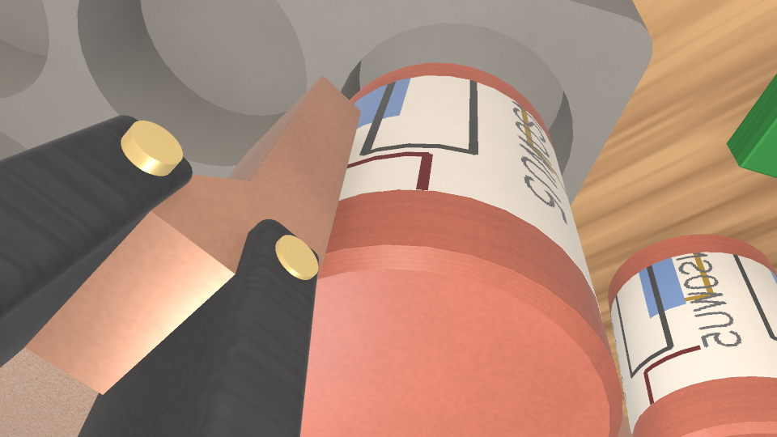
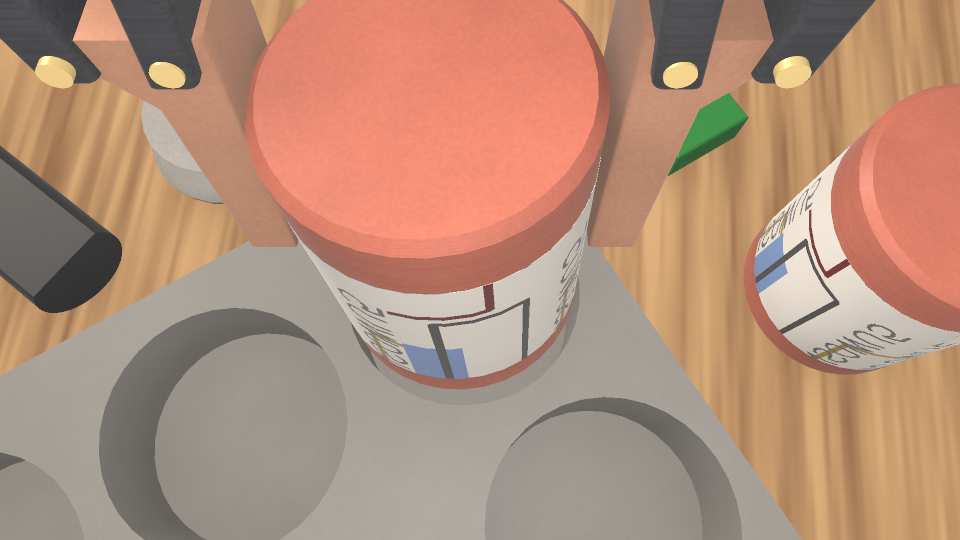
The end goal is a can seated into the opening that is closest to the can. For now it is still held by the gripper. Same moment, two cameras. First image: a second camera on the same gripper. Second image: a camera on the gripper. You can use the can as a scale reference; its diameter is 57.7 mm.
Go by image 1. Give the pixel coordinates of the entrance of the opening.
[449, 140]
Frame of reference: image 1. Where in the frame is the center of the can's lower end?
[437, 173]
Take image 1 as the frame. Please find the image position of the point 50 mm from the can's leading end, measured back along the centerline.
[422, 297]
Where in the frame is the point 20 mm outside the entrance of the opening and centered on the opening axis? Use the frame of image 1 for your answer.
[442, 181]
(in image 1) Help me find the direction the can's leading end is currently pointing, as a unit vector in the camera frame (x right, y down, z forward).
[0.13, -0.52, 0.85]
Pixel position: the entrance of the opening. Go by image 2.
[463, 287]
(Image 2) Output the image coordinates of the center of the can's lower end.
[460, 280]
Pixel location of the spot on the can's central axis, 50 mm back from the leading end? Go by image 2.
[442, 179]
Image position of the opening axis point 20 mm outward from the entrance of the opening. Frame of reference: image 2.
[461, 265]
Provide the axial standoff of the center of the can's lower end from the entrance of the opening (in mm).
14 mm
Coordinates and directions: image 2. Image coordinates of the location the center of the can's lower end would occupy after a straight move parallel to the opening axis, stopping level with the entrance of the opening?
[462, 295]
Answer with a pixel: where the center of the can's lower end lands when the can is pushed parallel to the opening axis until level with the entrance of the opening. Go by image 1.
[442, 144]
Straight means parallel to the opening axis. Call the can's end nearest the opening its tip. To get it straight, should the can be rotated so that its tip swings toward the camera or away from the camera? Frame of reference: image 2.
Away from the camera
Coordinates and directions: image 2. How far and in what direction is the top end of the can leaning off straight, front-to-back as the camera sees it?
6.7° away from the camera
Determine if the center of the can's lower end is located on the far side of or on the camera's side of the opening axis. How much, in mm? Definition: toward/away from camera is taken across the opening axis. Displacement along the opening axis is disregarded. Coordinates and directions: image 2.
camera's side, 2 mm
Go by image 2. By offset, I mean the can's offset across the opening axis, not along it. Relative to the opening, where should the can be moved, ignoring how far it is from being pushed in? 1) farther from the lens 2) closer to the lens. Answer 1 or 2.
1
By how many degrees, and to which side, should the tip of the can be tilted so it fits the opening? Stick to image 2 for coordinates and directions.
2.1° to the left
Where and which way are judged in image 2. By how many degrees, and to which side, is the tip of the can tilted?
2.1° to the right
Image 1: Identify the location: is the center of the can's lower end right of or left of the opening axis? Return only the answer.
left
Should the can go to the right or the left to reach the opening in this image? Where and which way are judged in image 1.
The right
